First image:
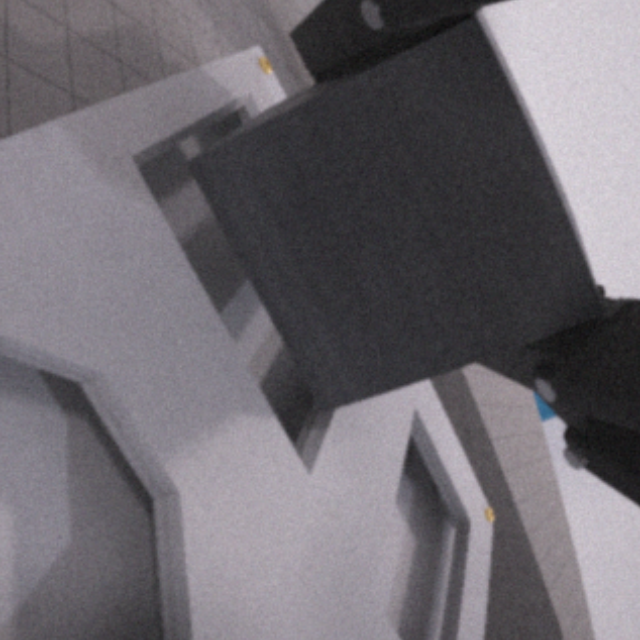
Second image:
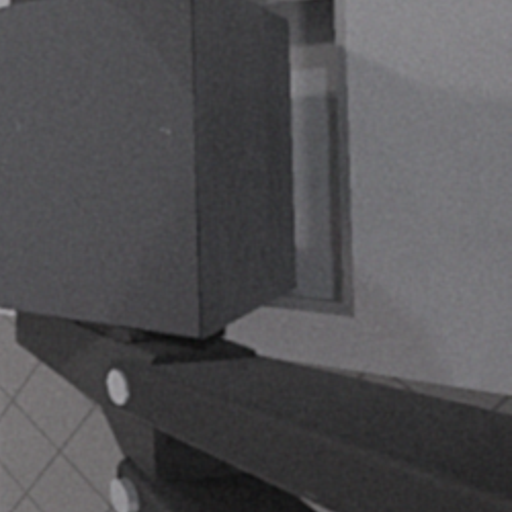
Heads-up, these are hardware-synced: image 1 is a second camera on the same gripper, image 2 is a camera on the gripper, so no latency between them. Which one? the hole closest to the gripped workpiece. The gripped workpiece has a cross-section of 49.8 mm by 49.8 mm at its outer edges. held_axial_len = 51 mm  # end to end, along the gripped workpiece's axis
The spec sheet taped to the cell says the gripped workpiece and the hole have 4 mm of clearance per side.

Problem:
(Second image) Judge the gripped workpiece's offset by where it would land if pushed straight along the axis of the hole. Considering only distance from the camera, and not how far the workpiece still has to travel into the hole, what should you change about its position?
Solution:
Move it closer to the camera

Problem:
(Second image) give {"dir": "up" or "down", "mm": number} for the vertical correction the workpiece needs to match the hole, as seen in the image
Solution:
{"dir": "up", "mm": 1.0}

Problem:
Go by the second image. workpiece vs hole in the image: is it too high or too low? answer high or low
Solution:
low

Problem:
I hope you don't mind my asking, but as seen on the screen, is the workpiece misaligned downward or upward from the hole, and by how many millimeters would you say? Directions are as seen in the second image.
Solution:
Downward, 1.0 mm
